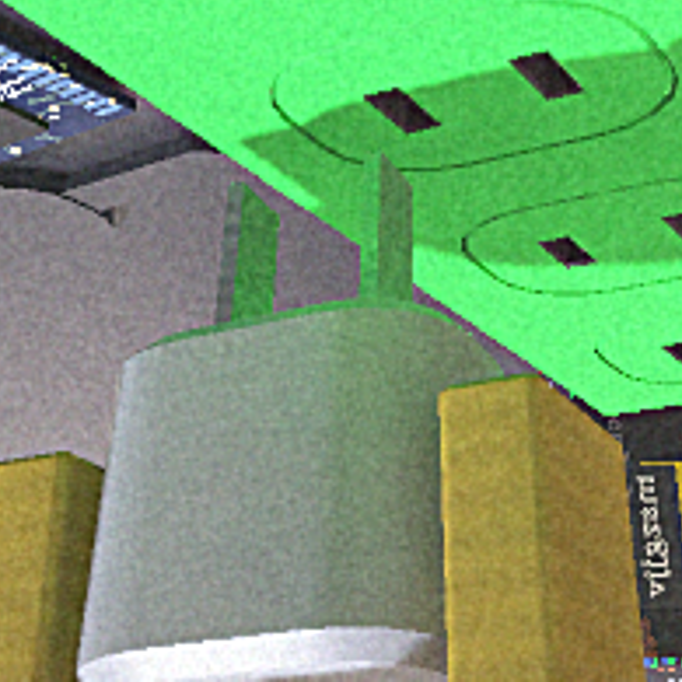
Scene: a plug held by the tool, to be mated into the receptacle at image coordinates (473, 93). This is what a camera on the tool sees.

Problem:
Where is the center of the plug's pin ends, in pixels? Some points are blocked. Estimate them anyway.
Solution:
[320, 182]
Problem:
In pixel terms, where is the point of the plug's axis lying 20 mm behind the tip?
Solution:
[307, 417]
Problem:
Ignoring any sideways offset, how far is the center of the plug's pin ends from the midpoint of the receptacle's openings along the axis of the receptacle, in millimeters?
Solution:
3.0 mm
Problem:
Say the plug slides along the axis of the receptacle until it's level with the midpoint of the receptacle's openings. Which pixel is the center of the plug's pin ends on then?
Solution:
[320, 149]
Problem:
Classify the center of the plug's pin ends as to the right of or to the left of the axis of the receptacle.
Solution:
left
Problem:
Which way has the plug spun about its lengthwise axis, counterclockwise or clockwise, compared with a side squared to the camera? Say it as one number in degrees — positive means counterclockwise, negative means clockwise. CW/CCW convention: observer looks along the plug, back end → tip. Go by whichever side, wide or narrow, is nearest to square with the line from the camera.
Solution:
29
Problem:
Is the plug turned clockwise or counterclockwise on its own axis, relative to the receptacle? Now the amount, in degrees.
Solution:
2 degrees clockwise
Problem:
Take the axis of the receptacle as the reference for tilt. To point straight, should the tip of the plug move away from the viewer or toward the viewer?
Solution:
toward
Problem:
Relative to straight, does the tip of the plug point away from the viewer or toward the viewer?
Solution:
away
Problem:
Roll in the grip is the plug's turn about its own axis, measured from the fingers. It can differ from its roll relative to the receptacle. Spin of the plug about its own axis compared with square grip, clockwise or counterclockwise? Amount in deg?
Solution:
0 degrees
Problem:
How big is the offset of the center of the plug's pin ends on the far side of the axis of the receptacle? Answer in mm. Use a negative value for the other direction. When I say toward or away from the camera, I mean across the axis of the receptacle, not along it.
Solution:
9.9
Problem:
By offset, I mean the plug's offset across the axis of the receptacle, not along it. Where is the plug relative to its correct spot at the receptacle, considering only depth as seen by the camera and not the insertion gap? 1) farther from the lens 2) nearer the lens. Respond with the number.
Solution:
1
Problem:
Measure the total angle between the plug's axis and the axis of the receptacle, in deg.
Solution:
7
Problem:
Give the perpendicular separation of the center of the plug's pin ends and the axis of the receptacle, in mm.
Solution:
16.1
